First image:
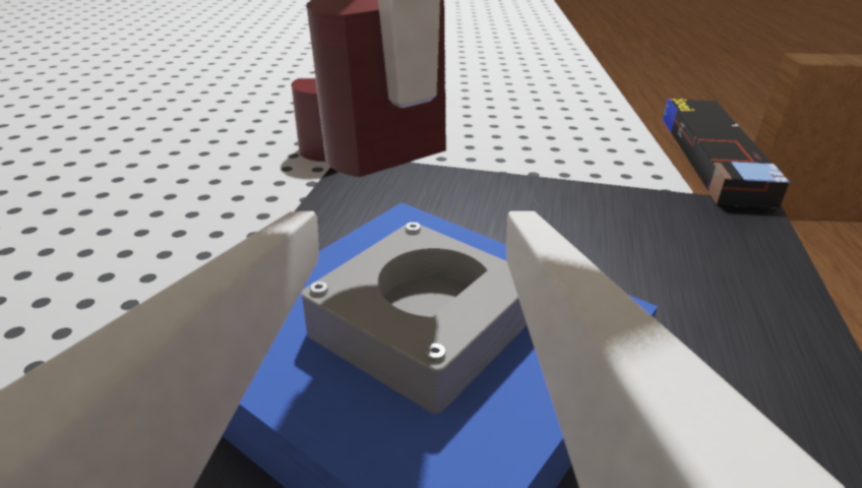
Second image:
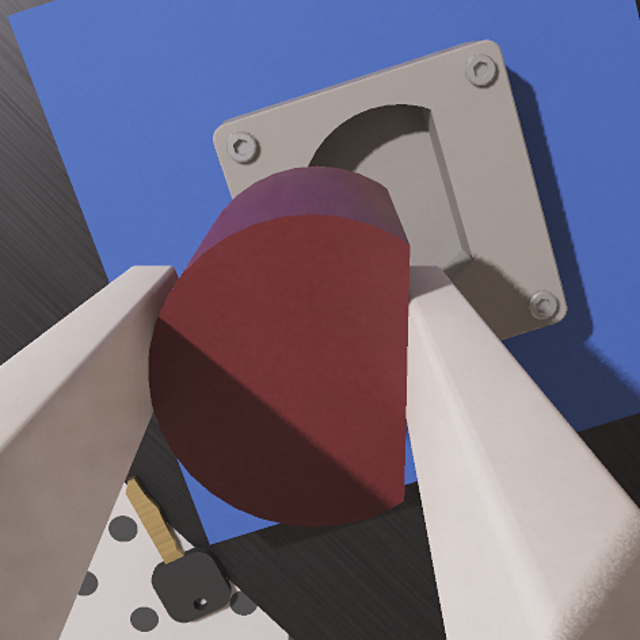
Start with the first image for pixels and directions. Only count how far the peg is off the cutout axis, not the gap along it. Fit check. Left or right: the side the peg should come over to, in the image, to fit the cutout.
Right
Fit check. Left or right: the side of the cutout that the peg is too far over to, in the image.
Left
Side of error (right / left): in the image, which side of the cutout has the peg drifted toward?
Left
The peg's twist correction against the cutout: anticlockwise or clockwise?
The twist correction is anticlockwise.
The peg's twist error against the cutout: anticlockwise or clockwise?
The twist error is clockwise.
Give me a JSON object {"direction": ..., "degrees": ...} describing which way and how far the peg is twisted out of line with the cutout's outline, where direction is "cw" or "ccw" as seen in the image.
{"direction": "cw", "degrees": 17}
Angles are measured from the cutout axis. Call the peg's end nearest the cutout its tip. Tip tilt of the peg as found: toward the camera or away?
As found, the tip is tilted 2° toward the camera.
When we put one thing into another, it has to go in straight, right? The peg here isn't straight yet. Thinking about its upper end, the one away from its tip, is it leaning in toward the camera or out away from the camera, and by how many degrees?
Out away from the camera, 2 degrees.
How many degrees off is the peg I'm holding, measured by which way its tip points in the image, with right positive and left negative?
2°
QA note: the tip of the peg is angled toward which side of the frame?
Right
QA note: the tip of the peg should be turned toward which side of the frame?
Left
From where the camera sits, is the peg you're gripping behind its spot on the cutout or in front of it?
Behind
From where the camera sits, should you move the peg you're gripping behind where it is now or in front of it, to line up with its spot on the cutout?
In front
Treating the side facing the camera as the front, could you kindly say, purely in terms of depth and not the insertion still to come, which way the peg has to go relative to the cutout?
Toward the front
